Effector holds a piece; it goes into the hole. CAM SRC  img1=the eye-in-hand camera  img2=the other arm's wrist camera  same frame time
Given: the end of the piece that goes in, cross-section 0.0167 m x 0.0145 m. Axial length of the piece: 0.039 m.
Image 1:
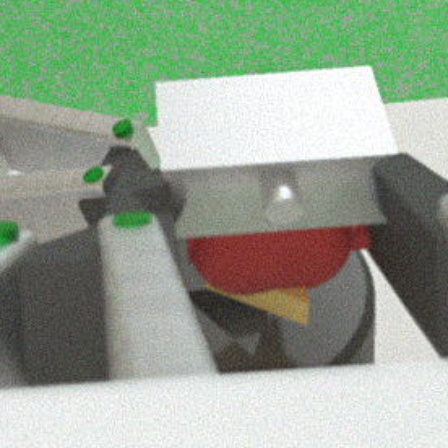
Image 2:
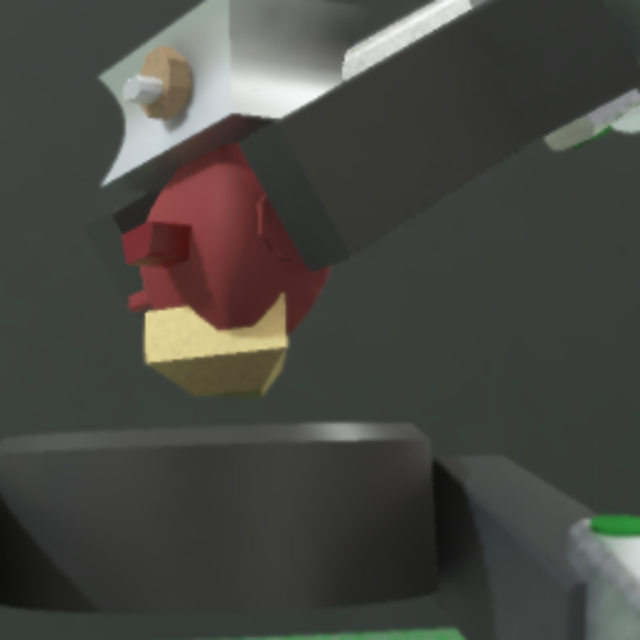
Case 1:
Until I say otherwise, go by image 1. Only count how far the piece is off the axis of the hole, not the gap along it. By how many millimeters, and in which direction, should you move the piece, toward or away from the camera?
2.1 mm away from the camera
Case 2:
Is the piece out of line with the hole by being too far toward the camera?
Yes
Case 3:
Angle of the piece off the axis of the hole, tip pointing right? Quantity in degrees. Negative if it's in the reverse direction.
-4
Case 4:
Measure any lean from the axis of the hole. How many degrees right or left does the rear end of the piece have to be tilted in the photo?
4° left.
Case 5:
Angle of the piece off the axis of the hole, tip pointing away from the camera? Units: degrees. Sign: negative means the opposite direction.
3
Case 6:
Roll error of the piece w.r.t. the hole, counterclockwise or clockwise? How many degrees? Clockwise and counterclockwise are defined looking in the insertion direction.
counterclockwise, 23 degrees
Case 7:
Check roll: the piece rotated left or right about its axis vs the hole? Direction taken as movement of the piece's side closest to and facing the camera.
right
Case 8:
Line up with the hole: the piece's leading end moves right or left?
left
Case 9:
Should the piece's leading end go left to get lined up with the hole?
yes
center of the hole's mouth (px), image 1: (238, 306)
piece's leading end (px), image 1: (267, 297)
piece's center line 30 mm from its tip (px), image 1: (269, 161)
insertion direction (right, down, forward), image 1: [0.11, 0.80, 0.59]
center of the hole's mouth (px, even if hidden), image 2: (244, 431)
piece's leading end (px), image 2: (238, 394)
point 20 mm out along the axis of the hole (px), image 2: (235, 236)
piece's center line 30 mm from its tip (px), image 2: (229, 120)
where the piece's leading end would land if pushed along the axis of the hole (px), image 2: (240, 432)
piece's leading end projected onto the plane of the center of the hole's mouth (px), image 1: (268, 314)
